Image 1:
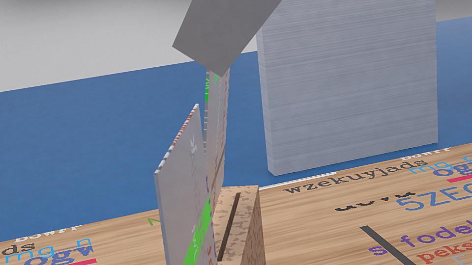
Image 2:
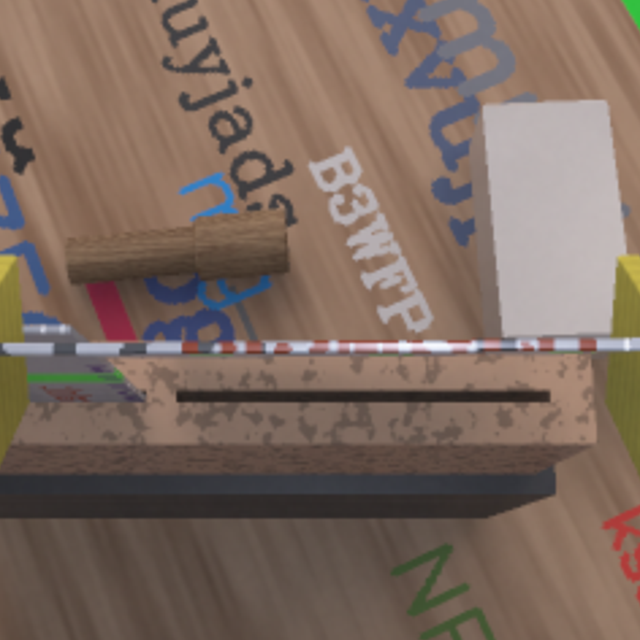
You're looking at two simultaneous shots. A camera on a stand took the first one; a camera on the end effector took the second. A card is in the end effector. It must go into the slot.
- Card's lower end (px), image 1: (211, 216)
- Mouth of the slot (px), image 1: (229, 223)
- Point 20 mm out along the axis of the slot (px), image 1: (223, 168)
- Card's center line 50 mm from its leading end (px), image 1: (219, 76)
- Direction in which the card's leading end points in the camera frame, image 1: [-0.06, 0.92, 0.39]
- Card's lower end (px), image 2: (358, 353)
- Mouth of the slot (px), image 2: (362, 396)
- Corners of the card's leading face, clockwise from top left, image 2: (185, 351), (536, 348), (536, 355), (185, 357)
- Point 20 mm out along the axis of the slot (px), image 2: (366, 375)
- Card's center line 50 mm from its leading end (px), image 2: (334, 350)
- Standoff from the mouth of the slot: 3.1 mm
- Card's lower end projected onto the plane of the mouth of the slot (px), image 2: (358, 357)
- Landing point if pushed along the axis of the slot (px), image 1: (212, 225)
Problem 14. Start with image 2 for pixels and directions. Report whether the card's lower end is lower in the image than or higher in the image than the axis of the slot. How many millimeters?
Higher, 5.8 mm
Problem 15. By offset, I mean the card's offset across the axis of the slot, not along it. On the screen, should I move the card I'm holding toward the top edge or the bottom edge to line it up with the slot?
bottom
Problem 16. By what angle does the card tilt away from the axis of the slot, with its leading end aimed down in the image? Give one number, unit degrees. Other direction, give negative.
-10
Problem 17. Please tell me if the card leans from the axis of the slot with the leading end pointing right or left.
Right
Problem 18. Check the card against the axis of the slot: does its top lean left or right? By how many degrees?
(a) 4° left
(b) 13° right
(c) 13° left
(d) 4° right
a
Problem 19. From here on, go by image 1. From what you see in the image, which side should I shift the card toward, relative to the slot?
The right
